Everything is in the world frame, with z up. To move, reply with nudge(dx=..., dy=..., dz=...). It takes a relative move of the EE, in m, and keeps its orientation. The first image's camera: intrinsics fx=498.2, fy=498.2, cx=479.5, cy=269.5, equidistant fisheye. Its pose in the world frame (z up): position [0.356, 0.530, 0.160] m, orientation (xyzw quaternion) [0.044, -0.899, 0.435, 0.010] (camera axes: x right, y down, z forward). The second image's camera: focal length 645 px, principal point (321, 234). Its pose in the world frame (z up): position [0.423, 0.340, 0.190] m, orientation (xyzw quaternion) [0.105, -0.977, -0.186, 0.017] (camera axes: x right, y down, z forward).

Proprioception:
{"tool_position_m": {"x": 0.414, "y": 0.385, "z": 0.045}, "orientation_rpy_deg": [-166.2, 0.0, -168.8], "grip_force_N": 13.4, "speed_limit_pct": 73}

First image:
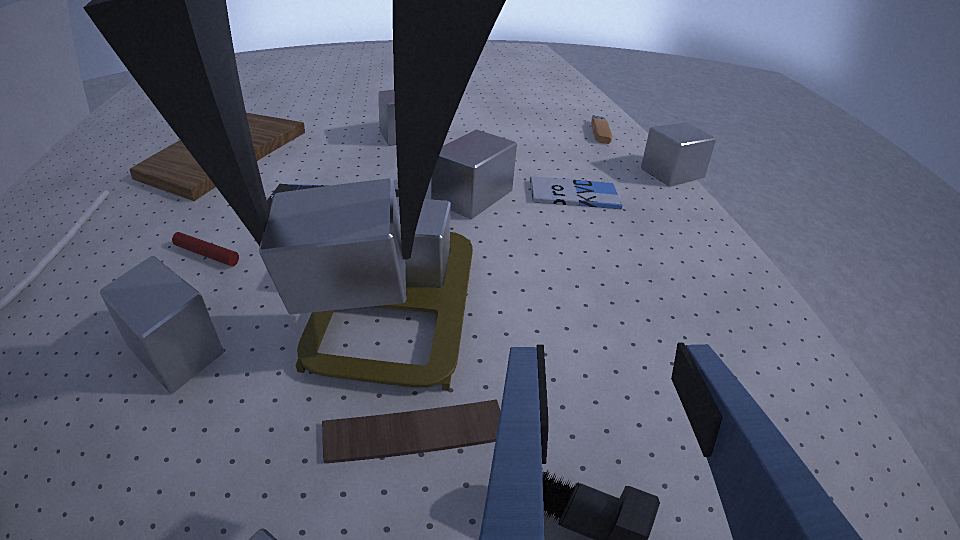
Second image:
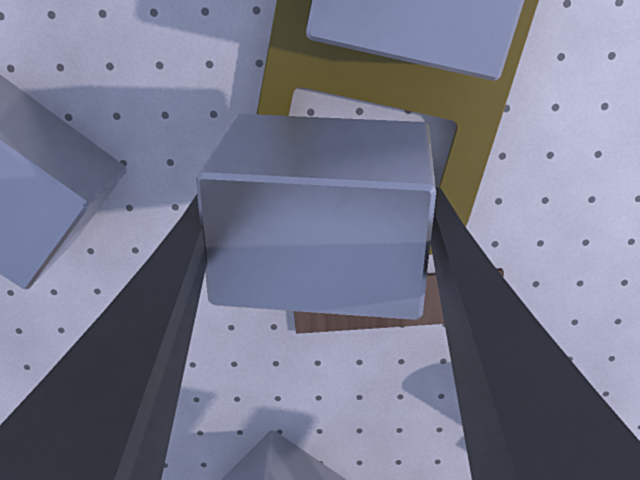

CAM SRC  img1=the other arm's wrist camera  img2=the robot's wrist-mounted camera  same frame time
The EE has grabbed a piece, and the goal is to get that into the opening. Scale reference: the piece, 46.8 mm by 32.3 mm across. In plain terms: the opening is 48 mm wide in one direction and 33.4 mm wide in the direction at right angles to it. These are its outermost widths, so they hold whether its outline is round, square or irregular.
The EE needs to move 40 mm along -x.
nudge(dx=-0.040, dy=0.000, dz=0.000)
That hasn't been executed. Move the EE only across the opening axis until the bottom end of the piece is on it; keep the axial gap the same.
nudge(dx=-0.011, dy=0.001, dz=0.000)
